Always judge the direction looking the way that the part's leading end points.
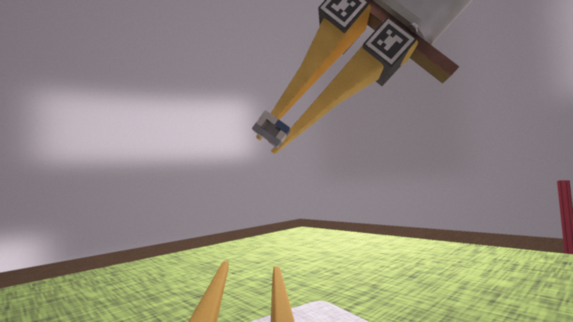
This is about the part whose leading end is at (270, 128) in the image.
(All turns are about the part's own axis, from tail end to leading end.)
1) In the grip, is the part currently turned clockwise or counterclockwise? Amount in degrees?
7° clockwise
